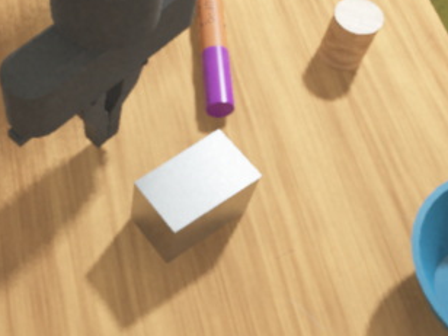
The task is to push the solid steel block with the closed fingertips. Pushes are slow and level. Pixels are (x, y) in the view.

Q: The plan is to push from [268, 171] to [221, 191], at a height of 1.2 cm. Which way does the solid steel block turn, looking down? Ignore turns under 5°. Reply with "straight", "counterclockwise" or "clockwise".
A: straight
